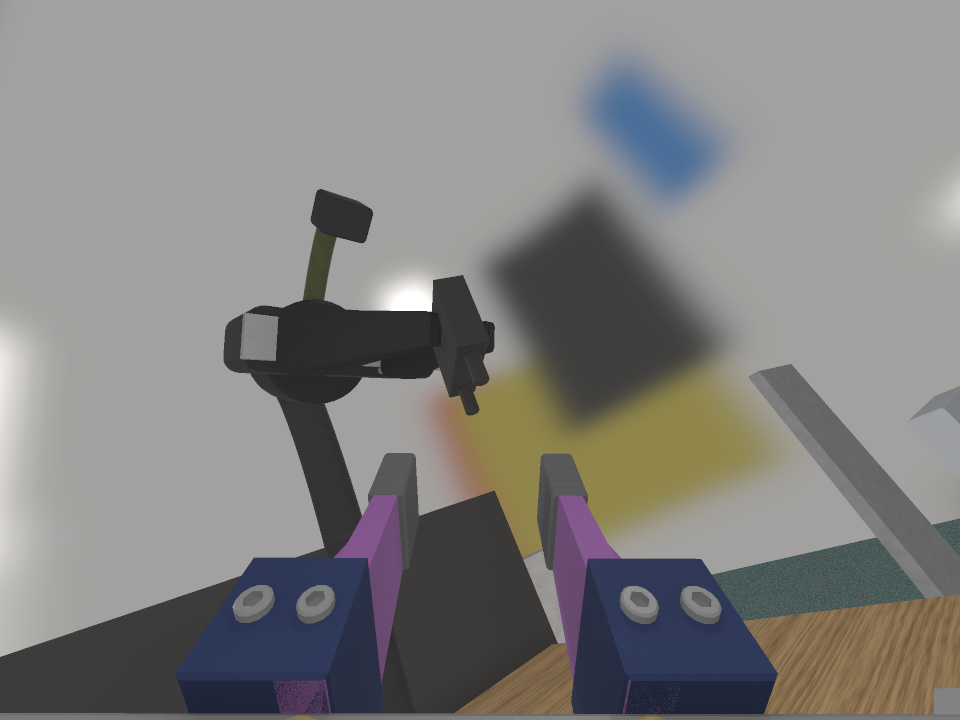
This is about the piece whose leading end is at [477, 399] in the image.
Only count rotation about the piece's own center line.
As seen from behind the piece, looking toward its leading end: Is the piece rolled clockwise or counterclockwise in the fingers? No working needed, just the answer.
Clockwise

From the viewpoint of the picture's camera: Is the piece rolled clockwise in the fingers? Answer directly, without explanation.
No
